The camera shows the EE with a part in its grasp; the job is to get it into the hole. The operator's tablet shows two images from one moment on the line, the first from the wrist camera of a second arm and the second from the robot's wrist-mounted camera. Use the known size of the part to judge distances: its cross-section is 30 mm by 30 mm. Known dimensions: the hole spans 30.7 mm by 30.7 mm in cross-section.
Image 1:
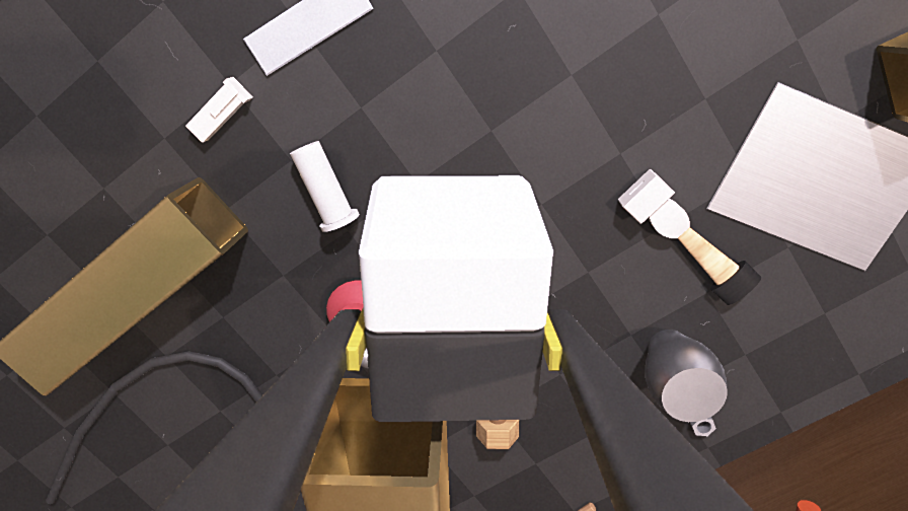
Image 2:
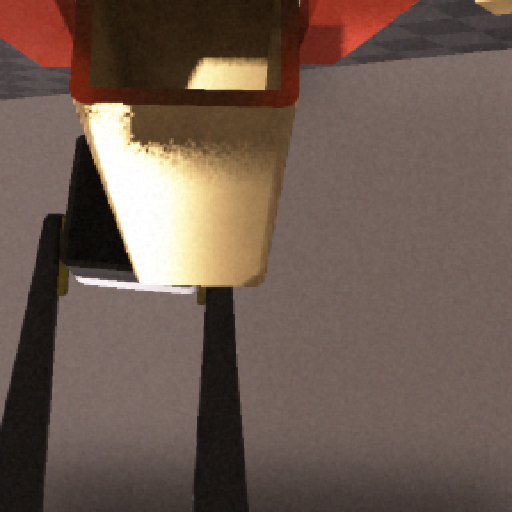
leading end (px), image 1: (376, 427)
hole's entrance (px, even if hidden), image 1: (452, 365)
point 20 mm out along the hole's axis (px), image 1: (451, 429)
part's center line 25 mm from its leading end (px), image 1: (385, 492)
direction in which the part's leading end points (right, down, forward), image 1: [-0.02, -0.82, -0.57]
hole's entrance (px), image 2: (135, 204)
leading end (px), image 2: (202, 222)
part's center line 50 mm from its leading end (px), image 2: (197, 153)
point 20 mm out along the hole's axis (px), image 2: (130, 187)
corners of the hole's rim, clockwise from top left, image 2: (82, 139), (203, 151), (190, 271), (65, 259)
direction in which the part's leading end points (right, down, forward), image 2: [-0.02, 0.37, 0.93]
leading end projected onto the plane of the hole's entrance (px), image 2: (202, 232)
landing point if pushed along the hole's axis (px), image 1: (373, 383)
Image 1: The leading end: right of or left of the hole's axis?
left
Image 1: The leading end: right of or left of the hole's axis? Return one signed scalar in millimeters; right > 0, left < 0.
-17.6
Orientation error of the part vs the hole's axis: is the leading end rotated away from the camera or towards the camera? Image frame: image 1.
towards
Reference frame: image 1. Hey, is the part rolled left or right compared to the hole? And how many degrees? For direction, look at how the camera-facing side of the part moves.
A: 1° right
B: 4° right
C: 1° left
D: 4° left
D
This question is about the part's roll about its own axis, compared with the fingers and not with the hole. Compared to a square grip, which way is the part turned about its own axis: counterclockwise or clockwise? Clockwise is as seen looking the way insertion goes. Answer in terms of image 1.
clockwise
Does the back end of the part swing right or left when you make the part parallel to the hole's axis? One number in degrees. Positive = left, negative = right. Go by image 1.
+2
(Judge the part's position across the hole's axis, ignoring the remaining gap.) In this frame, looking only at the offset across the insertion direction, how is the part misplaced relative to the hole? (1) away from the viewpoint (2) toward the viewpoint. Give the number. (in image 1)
2
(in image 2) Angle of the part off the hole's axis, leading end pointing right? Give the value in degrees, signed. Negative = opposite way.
+1
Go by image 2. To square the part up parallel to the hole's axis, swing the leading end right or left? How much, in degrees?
left, 1°
